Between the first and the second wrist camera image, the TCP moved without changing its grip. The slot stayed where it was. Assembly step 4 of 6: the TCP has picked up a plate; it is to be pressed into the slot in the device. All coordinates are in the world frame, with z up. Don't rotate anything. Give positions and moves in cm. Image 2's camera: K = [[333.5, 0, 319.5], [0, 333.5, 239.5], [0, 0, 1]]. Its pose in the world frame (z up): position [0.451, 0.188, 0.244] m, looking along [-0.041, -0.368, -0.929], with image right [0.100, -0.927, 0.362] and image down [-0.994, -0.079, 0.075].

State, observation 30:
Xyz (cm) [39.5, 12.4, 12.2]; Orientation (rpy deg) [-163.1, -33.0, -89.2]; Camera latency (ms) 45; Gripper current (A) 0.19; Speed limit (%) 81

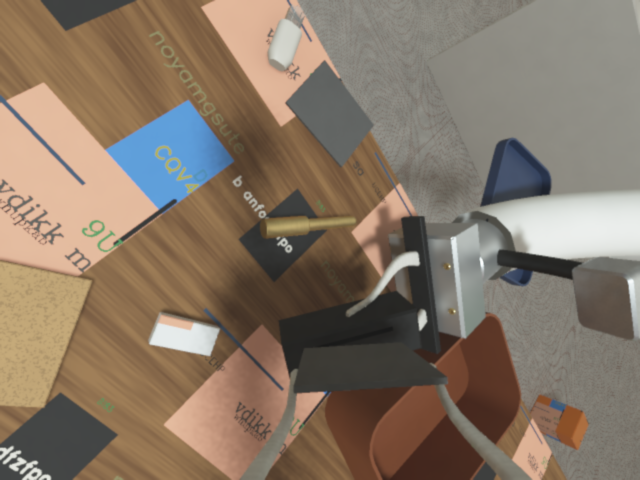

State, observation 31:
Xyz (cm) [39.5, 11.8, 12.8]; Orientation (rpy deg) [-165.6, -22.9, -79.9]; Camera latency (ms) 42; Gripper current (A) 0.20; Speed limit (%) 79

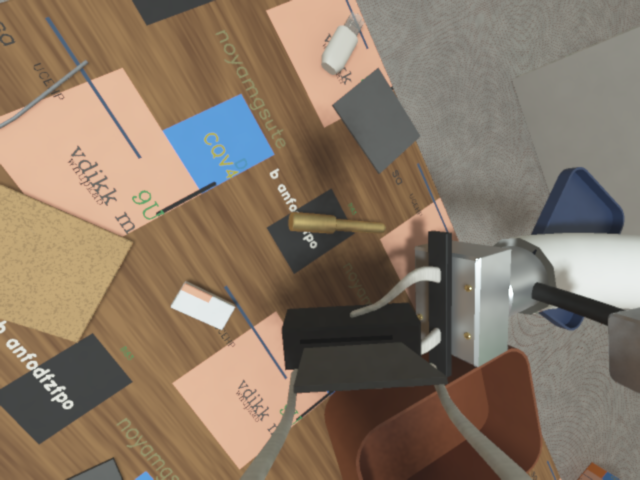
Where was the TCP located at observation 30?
[39.5, 12.4, 12.2]
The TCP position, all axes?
[39.5, 11.8, 12.8]
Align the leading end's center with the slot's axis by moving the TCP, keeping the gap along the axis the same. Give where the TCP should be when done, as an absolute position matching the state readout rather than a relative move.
[39.4, 12.1, 12.7]
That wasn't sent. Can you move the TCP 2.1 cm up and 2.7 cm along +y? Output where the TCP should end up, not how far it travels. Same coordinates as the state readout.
[39.5, 14.5, 14.9]
